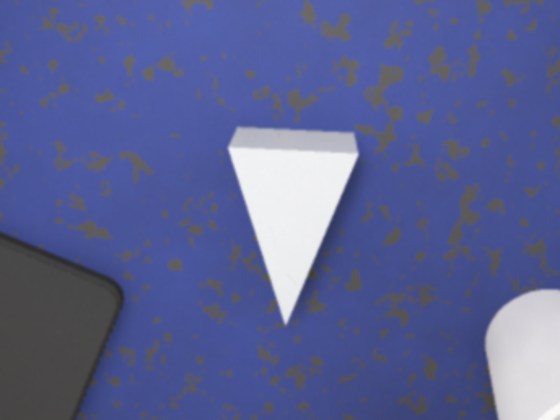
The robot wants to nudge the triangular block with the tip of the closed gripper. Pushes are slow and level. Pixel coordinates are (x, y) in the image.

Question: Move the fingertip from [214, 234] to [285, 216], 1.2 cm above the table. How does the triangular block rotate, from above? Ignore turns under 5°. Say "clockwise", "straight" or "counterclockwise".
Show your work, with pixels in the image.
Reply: In the image, it goes mostly right.
The center of mass is at [291, 199]. Projected to the push's height, it's at [292, 195].
The push's line passes below the center of mass.
Pushing right, below the center of mass, turns it counterclockwise.
Answer: counterclockwise
